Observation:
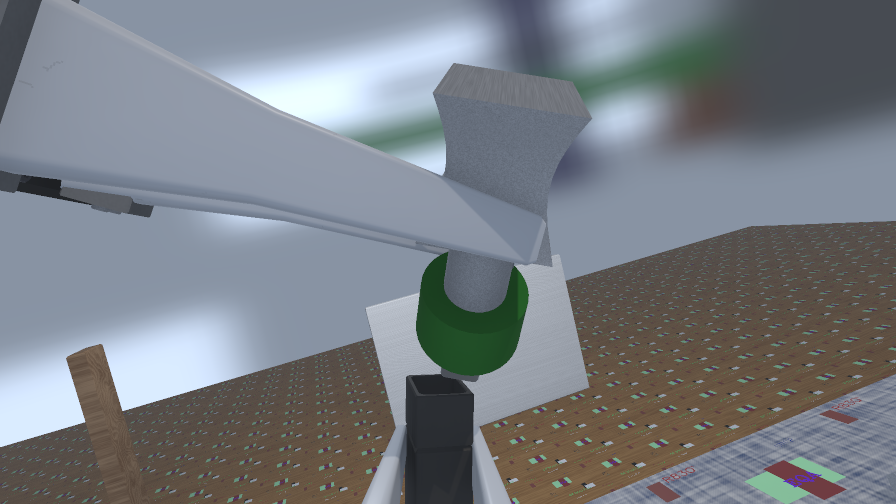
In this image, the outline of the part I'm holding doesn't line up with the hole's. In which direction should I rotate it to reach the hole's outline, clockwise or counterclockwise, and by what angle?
Counterclockwise, 15.7°.
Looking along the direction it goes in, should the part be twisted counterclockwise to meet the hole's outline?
Yes.
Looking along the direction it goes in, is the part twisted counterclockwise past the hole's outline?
No.
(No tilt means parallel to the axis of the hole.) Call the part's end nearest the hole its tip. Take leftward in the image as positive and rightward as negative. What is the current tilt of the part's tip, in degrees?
7.2°
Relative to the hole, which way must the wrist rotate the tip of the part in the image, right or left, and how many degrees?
Right, 7.2 degrees
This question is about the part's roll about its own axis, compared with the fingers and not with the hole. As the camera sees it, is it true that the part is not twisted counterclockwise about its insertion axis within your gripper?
Yes
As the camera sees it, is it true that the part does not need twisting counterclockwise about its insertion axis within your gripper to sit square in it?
No
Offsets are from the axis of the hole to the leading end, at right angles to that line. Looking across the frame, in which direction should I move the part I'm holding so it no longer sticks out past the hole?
To the left.
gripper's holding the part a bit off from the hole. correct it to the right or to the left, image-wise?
to the left
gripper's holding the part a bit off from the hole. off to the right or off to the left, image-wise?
to the right
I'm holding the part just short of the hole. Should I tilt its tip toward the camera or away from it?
Toward the camera.
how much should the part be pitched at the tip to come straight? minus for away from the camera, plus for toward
+28.4°
